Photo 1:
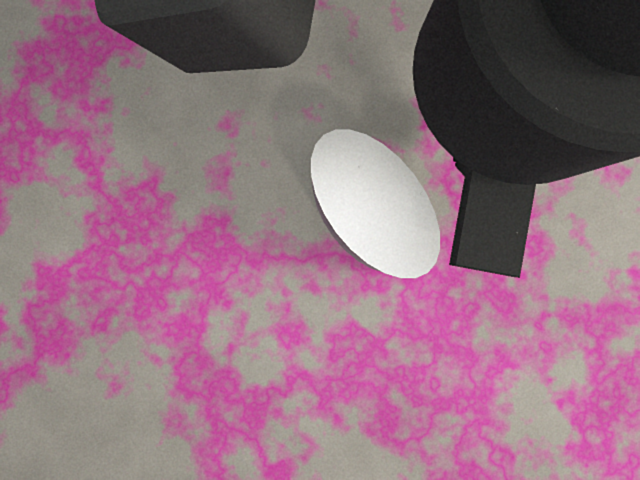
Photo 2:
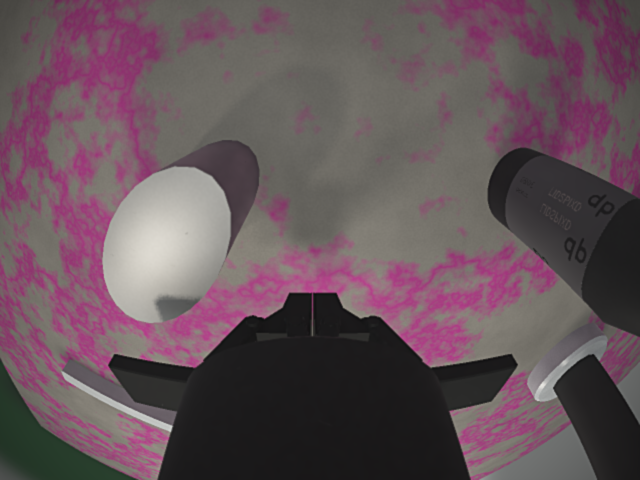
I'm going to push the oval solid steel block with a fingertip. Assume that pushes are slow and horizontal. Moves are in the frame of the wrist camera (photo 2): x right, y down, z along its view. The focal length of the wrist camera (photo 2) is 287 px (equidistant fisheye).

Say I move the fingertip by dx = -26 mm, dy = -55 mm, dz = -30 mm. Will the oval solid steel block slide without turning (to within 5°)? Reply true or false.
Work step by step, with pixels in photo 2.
The push goes from (312, 301) to (231, 148).
In photo 2, it goes mostly up.
The center of mass is at (182, 228). Projected to the push's height, it's at (188, 221).
The push's line passes right of the center of mass.
Pushing up, right of the center of mass, turns it counterclockwise.
Answer: false
